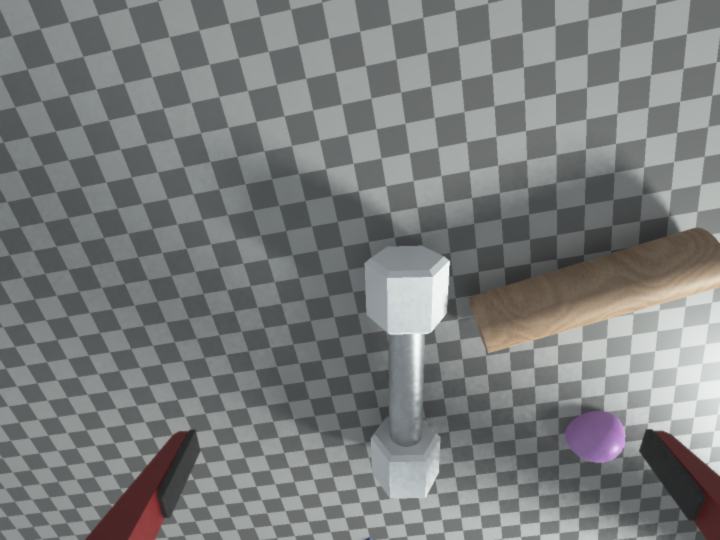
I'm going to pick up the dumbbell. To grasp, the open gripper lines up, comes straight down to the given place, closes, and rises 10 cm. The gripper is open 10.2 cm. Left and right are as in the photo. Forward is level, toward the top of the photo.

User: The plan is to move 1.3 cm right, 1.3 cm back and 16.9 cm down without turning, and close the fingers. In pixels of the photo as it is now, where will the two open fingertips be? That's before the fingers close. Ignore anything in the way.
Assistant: (323, 242) and (494, 239)

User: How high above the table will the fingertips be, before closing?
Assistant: 2.4 cm

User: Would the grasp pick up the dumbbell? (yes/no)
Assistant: no

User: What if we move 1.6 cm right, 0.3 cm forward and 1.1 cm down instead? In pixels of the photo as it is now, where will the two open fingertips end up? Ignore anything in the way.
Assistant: (277, 397) and (686, 395)

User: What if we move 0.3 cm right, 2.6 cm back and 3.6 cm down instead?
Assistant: (257, 416) and (566, 416)
